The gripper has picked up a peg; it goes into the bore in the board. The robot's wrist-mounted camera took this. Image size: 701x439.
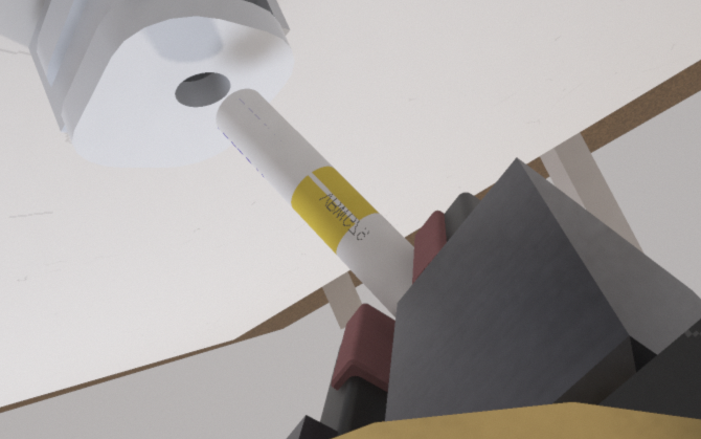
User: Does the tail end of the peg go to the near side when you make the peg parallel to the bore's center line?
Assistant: no
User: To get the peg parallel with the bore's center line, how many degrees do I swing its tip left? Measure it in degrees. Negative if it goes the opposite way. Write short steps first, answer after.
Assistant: Tip at (240, 112)
30 mm back along its center line: (339, 214)
If it were straight, that would be at (301, 252)
The difference has a component of 47.3 px right
At about 5.55 px/mm, that's 47.3 / 5.55 = 8.5 mm
Its tail end leans asin(8.5 / 30) = 16° that way, so its tip points left
So: -16
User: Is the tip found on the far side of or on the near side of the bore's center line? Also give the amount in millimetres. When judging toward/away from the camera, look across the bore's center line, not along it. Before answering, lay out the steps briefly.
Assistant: Tip at (240, 112), bore at (203, 90)
Gap along the axis ≈ 10.0 mm
Pushed straight in, it lands at (221, 68)
Its miss has a component of 15.5 px to the near side
Scale that way ≈ 3.13 px/mm
Offset = 15.5 / 3.13 = 5.0 mm
So: 5.0 mm to the near side
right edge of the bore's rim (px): (230, 81)
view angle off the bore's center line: 57°
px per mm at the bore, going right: 5.1
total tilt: 21°
